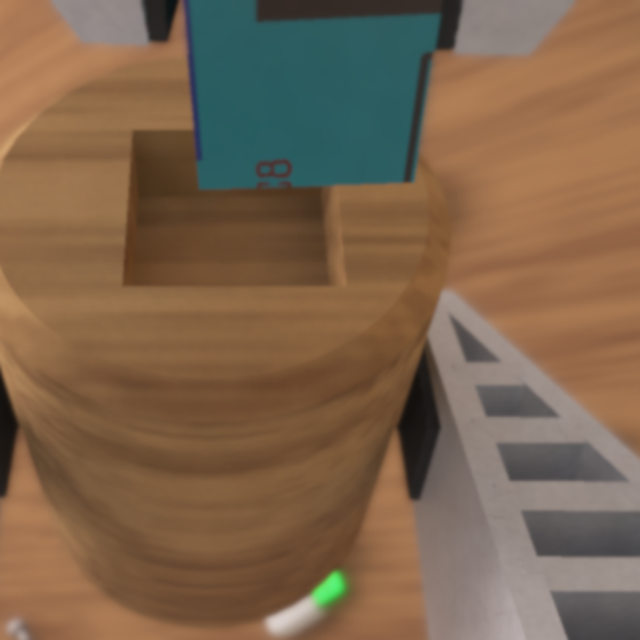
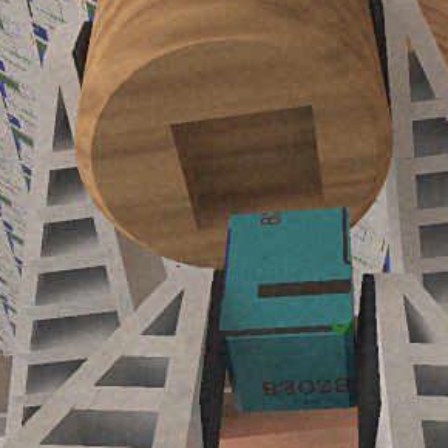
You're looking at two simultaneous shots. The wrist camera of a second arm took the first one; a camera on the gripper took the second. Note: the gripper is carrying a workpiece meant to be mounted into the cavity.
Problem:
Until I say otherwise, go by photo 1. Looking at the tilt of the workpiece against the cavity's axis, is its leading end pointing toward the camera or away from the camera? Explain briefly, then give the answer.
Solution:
If it were straight, the workpiece would be seen about 48° from end-on
It's seen about 50° from end-on
Its back end leans 50 - 48 = 2° away from the camera, so its leading end points toward the camera
Answer: toward
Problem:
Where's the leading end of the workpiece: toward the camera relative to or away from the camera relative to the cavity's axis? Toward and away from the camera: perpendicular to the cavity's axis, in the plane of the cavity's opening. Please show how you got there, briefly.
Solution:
Photo 1: leading end at [302, 126], cavity at [232, 203]
Photo 2: leading end at [294, 251], cavity at [251, 171]
Let g be the gap along the axis, d the offset away from photo 1's camera, and s the offset to the right in photo 1
s ≈ 4.9 mm
In photo 1 it looks 5.5 mm out along the axis: 0.69 g + 0.72 d - 0.03 s = 5.5
In photo 2 it looks 9.9 mm out along the axis: 0.62 g - 0.78 d - 0.04 s = 9.9
Solving: g = 11.9 mm, d = -3.5 mm
Answer: toward
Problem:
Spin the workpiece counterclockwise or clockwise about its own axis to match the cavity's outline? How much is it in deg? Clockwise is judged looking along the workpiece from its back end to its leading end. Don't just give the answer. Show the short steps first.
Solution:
Across its leading end, its midline runs from [216, 129] to [389, 123]
Matched to the cavity, that would run from [216, 131] to [389, 122]
So it's rolled about 1° clockwise
Answer: counterclockwise, 1°
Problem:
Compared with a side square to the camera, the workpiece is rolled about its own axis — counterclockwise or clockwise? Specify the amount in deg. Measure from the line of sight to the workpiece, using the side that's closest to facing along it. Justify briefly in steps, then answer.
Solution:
Across its leading end, its midline runs from [216, 129] to [389, 123]
Square to the camera, that would run from [216, 127] to [389, 126]
So it's rolled about 3° counterclockwise
Answer: counterclockwise, 3°
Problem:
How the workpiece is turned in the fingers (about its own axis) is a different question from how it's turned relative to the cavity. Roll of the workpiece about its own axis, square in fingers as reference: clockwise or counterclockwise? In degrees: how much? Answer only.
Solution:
counterclockwise, 7°
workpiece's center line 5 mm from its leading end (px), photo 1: [303, 67]
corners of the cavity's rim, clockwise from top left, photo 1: [132, 130], [331, 129], [346, 286], [122, 286]
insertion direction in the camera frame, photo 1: [0.02, 0.54, 0.84]
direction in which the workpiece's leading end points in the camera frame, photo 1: [0.08, 0.58, 0.81]
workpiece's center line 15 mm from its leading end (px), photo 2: [291, 338]
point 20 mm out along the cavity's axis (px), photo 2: [254, 280]
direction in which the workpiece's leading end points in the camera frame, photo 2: [0.04, -0.74, 0.67]
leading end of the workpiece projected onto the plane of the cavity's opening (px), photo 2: [290, 189]
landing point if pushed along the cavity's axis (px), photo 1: [289, 238]
